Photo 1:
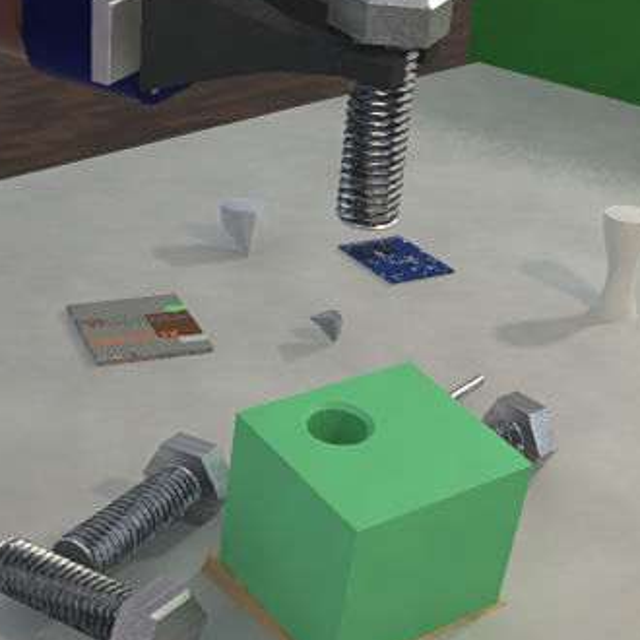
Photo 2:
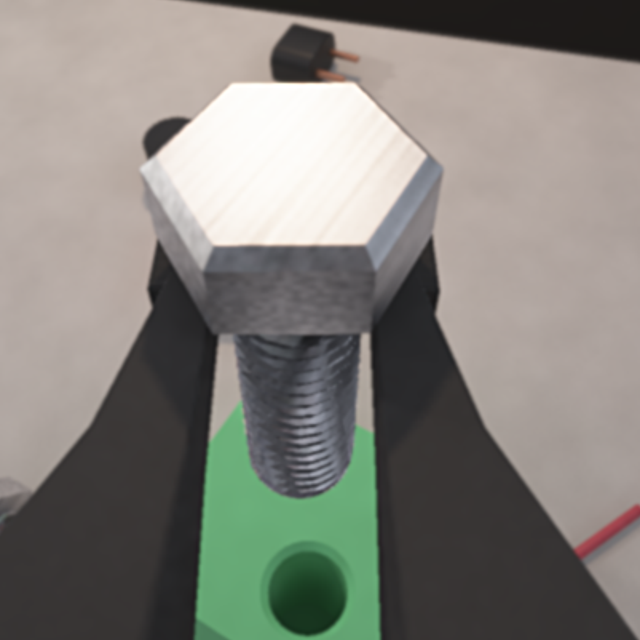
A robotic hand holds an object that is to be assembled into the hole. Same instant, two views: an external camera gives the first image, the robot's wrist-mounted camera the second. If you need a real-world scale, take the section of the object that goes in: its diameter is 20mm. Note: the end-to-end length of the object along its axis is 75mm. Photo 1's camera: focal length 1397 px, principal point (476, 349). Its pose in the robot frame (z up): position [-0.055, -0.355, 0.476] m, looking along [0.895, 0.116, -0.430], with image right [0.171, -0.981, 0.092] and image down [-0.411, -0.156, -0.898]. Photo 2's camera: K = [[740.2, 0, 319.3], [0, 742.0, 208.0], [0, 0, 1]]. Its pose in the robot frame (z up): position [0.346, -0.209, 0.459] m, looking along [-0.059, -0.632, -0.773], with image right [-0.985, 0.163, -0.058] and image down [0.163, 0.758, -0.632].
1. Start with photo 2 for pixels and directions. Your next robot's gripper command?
Tilt the object's rear end 2.8° away from the viewer, pivoting on its tip. Move the object 1 mm to the right and 2 mm away from the viewer. Then push it straight in.

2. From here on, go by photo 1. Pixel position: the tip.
(366, 218)

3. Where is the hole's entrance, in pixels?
(338, 422)

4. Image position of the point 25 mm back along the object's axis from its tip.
(375, 144)

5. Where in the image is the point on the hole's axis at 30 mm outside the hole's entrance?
(350, 349)

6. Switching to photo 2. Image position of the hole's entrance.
(307, 589)

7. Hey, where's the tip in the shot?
(301, 449)

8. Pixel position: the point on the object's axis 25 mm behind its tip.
(298, 380)

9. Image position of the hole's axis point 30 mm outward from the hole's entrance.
(308, 542)

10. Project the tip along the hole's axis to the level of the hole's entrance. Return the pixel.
(302, 599)

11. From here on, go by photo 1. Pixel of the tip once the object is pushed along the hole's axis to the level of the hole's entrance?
(333, 418)

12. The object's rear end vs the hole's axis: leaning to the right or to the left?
Left

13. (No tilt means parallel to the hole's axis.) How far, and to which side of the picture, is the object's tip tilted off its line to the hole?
2.5° to the right
